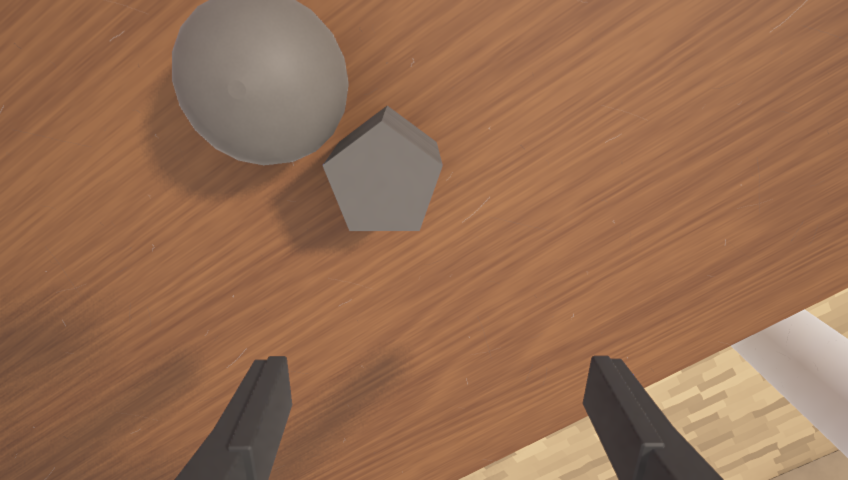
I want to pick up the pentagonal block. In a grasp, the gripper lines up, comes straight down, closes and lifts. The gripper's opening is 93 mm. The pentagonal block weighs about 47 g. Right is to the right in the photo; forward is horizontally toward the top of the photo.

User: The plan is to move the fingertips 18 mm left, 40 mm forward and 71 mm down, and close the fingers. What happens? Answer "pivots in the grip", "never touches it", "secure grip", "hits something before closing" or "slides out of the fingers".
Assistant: secure grip

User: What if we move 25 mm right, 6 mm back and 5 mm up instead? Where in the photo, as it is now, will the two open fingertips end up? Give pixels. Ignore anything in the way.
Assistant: (369, 406) and (667, 405)

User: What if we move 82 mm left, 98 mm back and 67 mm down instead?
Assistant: (181, 448) and (361, 447)

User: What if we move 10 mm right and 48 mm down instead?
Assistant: (341, 301) and (568, 301)

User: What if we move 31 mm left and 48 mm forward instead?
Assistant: (155, 241) and (499, 243)

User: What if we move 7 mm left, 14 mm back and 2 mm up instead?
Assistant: (272, 421) and (562, 420)

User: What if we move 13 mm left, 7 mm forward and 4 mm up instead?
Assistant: (238, 372) and (550, 372)

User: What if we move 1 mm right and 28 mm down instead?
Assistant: (309, 329) and (562, 330)

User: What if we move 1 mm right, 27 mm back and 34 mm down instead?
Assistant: (319, 378) and (550, 377)
